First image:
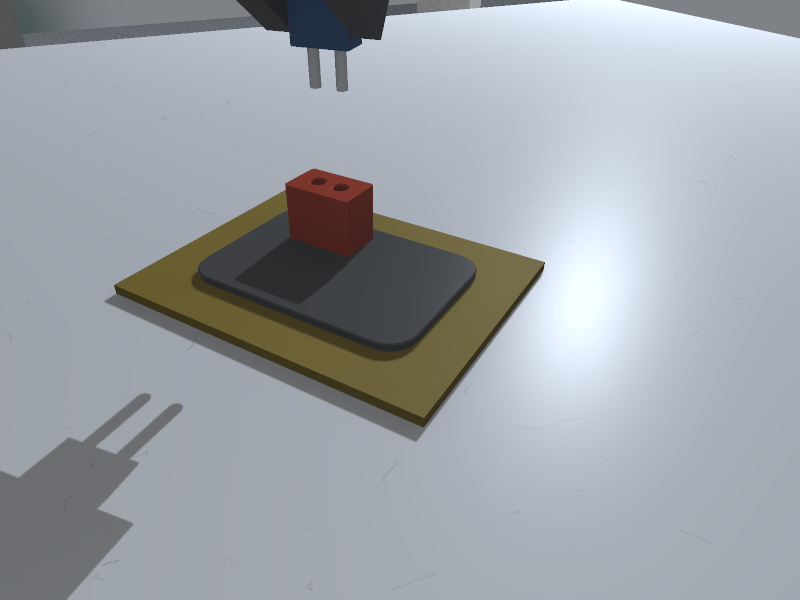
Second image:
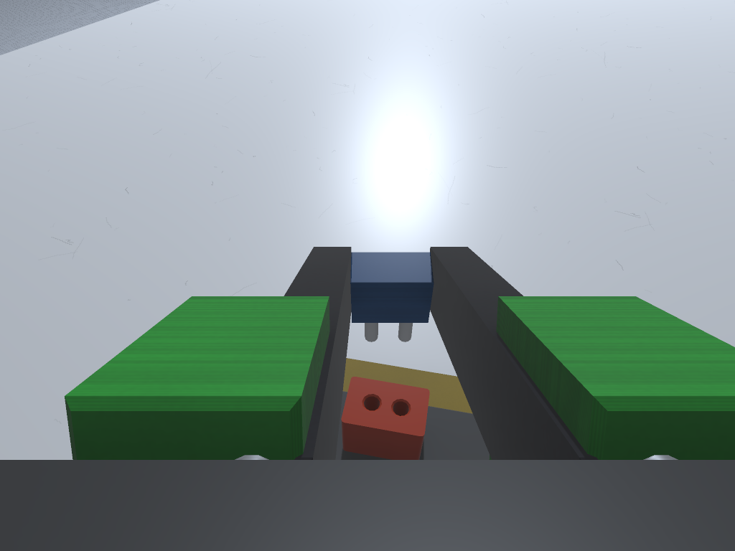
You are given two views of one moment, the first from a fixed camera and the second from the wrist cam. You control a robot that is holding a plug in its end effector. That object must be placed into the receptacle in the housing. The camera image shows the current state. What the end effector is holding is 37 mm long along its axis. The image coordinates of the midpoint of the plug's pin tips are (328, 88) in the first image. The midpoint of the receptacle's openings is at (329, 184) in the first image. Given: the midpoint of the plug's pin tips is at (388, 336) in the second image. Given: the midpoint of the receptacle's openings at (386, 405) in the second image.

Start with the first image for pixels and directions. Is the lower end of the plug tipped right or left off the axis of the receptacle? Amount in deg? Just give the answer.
1° right
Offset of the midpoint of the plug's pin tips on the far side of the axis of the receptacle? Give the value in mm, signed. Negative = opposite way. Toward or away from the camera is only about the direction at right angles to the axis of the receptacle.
5.5
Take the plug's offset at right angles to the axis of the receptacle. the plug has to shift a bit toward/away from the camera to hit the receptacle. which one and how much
toward, 5.5 mm
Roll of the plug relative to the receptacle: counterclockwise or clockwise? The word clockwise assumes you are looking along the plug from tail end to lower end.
Counterclockwise
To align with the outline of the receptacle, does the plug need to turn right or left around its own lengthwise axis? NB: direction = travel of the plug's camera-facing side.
Left
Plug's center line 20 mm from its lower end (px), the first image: (325, 37)
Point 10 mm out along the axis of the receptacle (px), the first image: (328, 162)
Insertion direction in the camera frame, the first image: [-0.02, 0.82, 0.57]
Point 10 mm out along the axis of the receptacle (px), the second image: (387, 392)
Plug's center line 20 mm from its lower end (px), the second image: (389, 301)
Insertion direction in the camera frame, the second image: [-0.01, 0.67, 0.74]
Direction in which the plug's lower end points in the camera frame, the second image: [0.00, 0.66, 0.75]
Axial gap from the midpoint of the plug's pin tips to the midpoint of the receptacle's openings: 39.9 mm
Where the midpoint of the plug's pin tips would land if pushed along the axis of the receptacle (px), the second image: (383, 392)
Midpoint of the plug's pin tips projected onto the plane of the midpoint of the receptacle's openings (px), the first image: (332, 179)
